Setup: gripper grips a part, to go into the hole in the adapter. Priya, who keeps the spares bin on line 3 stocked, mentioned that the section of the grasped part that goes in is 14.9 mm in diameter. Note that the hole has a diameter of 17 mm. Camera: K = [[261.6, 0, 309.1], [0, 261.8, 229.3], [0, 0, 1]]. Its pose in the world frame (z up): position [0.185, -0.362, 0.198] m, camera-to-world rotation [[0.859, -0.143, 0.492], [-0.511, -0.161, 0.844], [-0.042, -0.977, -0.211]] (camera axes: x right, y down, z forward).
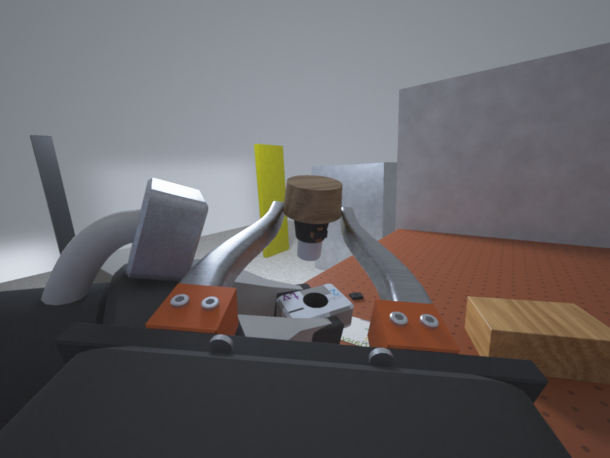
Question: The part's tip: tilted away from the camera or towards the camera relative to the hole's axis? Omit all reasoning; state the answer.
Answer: away
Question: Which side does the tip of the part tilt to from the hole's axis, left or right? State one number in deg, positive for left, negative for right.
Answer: +1
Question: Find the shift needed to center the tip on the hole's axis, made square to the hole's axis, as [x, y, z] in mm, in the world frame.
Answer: [4.7, -4.0, -0.8]
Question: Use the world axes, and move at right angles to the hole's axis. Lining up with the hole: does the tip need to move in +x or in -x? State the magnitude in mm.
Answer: +x, 5 mm
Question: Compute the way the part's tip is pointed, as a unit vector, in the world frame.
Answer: [0.02, 0.25, -0.97]
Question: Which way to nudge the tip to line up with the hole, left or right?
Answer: right
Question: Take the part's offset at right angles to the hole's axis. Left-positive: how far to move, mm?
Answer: -6 mm
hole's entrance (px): (315, 300)
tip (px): (308, 255)
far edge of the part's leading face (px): (309, 249)
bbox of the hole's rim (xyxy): [302, 292, 328, 308]
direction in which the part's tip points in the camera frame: [-0.07, 0.90, 0.43]
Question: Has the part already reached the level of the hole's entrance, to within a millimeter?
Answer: no
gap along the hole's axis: 32 mm
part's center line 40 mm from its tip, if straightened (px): (312, 191)
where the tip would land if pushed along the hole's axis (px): (306, 298)
